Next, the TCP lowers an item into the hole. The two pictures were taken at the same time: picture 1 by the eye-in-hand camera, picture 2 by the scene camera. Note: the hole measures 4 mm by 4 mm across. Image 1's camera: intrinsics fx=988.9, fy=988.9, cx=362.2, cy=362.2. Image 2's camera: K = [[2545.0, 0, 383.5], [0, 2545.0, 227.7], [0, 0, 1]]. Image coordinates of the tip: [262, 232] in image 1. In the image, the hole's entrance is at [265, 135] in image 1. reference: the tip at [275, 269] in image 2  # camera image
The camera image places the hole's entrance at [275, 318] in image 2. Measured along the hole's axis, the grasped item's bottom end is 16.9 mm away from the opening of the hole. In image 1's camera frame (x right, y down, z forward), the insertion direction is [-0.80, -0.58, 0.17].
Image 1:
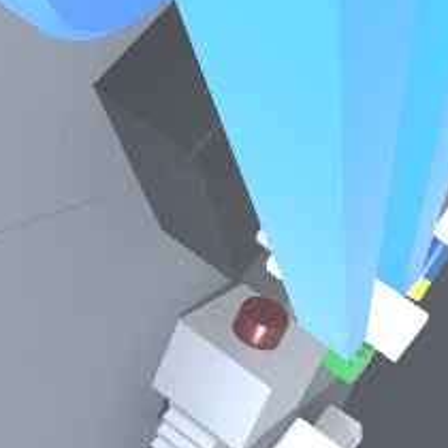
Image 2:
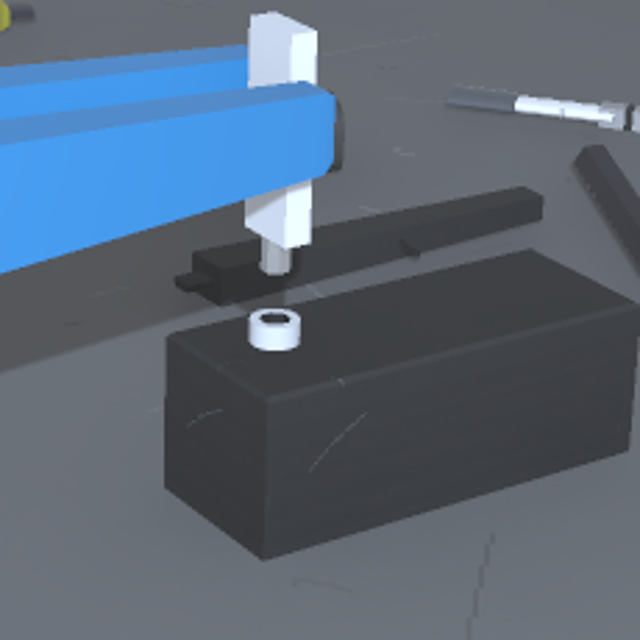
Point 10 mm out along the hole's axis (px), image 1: [307, 164]
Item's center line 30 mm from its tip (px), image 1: [405, 333]
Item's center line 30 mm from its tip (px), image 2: [283, 33]
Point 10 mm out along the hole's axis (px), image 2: [277, 248]
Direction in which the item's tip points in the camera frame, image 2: [-0.04, 0.93, 0.36]
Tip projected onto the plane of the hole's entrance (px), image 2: [271, 394]
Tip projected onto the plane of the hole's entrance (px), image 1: [185, 177]

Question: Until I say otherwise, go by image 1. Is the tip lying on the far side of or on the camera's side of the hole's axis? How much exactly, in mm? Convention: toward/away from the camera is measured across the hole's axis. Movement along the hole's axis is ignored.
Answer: Camera's side, 19.3 mm

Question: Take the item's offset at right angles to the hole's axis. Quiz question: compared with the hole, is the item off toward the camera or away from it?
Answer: Toward it
